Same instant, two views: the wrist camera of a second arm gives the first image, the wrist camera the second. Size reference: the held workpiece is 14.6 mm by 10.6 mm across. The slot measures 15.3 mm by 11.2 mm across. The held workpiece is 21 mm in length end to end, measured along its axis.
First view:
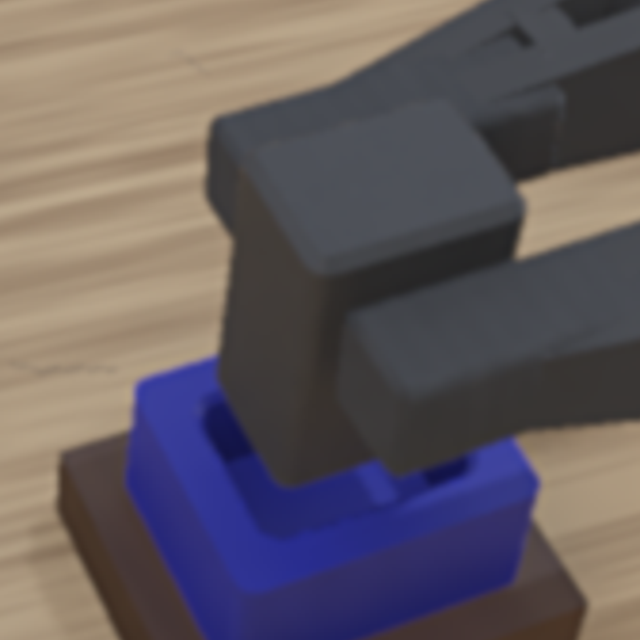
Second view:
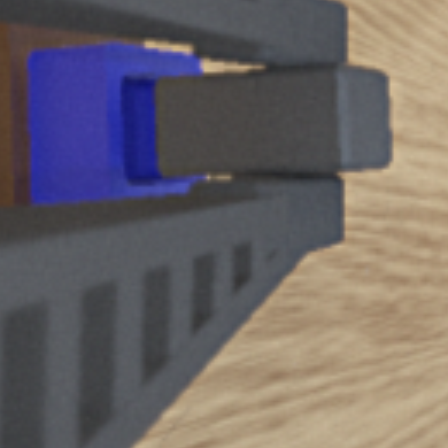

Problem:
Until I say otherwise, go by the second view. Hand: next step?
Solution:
It's lined up and straight, so slide it straight in.
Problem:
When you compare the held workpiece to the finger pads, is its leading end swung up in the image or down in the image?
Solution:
Down
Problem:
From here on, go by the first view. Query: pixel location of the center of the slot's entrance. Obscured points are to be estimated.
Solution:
x=334, y=435
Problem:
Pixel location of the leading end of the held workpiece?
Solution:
x=344, y=403
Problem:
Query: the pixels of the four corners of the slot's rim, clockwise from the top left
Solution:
x=193, y=405, x=396, y=340, x=478, y=466, x=268, y=539
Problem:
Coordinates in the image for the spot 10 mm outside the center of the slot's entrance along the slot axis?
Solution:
x=352, y=335
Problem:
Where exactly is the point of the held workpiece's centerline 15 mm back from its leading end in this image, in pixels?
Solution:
x=373, y=245
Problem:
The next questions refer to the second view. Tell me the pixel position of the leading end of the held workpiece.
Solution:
x=184, y=127
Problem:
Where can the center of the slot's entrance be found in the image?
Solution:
x=160, y=128
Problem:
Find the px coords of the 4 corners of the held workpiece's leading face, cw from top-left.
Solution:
x=153, y=83, x=210, y=88, x=213, y=167, x=156, y=170
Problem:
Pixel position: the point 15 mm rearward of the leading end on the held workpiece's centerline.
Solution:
x=313, y=120
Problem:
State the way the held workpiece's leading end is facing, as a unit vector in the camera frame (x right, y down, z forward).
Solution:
[-0.88, 0.07, 0.48]
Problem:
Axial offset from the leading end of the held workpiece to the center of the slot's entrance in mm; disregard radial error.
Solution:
3 mm
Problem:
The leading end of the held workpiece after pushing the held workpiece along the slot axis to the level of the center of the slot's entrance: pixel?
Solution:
x=159, y=128
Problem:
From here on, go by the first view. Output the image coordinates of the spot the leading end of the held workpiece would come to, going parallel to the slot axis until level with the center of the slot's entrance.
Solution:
x=338, y=434
